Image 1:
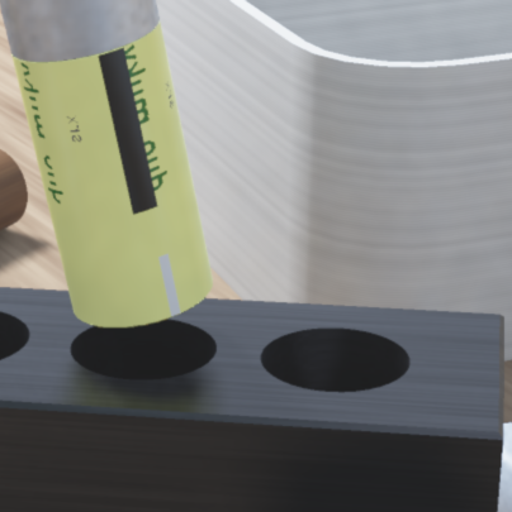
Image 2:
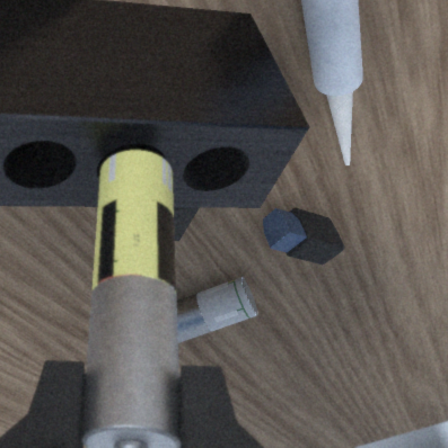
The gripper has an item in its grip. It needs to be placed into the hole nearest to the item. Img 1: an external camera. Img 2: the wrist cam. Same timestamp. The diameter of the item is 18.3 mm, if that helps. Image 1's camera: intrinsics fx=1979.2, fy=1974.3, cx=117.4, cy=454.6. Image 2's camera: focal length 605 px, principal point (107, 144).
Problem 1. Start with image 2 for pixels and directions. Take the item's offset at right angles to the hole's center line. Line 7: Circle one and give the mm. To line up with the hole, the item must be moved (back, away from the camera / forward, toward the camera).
Back, away from the camera, 4 mm

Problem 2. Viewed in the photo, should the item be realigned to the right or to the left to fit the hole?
Left

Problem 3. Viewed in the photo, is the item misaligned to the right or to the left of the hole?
Right

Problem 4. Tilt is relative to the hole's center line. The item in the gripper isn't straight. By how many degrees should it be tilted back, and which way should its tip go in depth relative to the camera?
2°, tip toward the camera

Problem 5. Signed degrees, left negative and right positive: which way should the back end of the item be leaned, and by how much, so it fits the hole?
+11°

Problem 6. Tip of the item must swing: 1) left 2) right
1
